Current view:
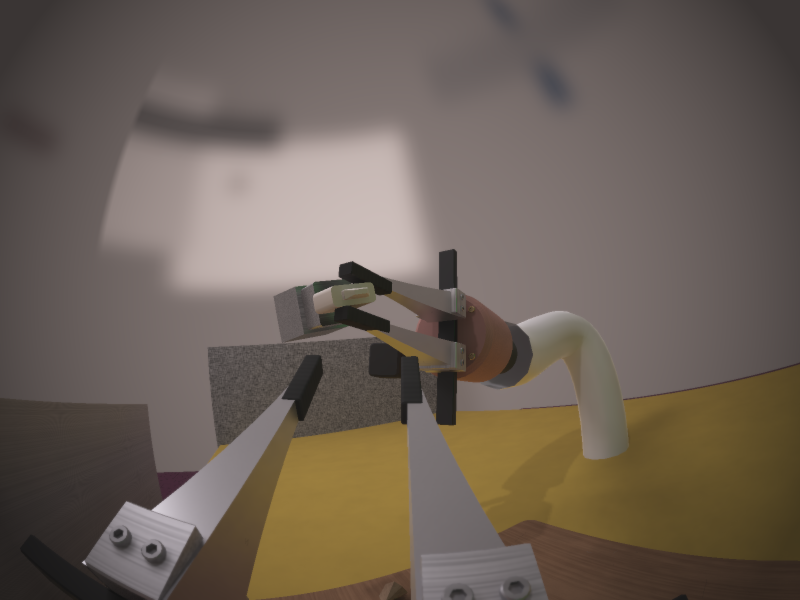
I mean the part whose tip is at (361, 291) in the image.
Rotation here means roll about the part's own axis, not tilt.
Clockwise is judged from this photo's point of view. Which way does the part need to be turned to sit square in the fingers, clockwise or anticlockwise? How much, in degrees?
Clockwise, 19 degrees
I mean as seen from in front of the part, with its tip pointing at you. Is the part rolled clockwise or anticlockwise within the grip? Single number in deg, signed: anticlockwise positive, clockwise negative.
19
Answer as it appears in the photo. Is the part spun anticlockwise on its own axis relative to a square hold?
Yes
